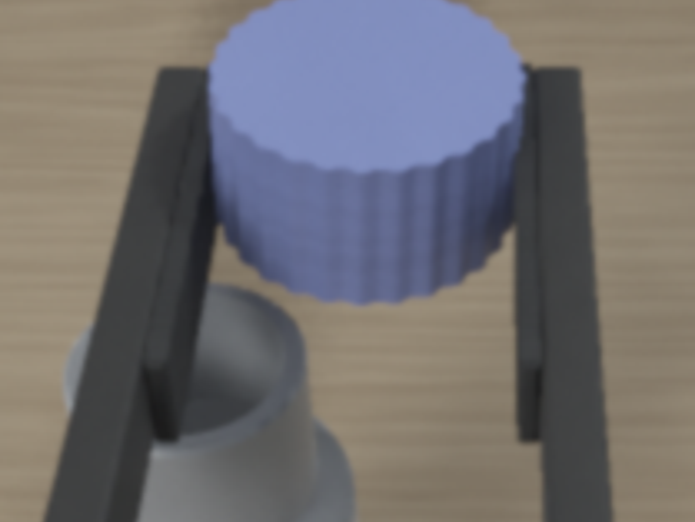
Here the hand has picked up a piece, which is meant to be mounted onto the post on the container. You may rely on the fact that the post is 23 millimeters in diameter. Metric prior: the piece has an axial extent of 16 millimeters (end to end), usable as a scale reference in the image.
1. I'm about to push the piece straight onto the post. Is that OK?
No. Tilt the piece's rear end 3° to the left, pivoting on its lower end. Shift the piece 18.7 mm to the left and 11.2 mm toward the viewer. Then slide it straight on.
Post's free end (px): (185, 361)
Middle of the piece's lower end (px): (366, 202)
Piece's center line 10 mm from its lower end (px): (367, 122)
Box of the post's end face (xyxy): [67, 281, 302, 450]
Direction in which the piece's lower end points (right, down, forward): [-0.05, 0.79, 0.62]
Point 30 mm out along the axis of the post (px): (147, 108)
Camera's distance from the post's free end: 16.9 cm
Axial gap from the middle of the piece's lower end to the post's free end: 7.7 mm
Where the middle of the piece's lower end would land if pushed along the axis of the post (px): (369, 260)
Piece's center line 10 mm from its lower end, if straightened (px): (361, 122)
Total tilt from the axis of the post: 3°
